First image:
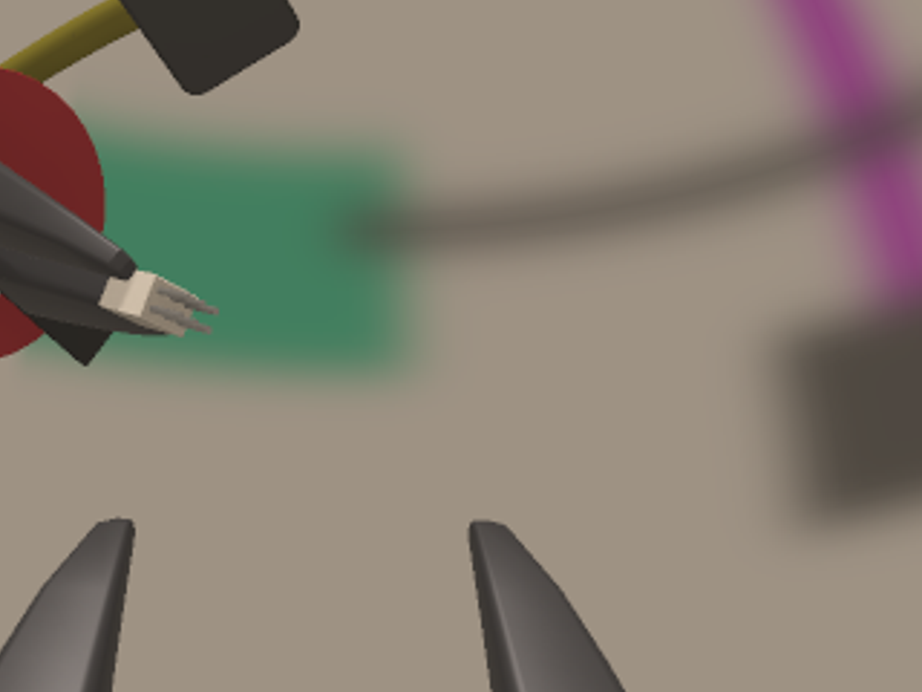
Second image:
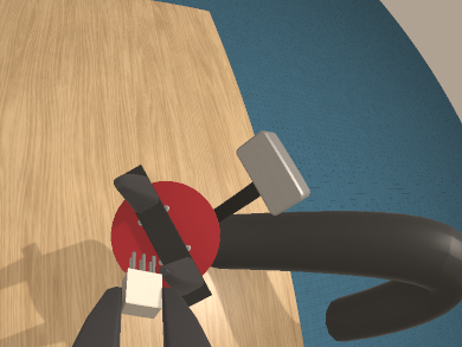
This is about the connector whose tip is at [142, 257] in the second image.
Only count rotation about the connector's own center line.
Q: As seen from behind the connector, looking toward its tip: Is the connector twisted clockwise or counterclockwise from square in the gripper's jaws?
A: Clockwise
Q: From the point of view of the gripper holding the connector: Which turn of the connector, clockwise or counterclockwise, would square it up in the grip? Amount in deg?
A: 15.6° counterclockwise
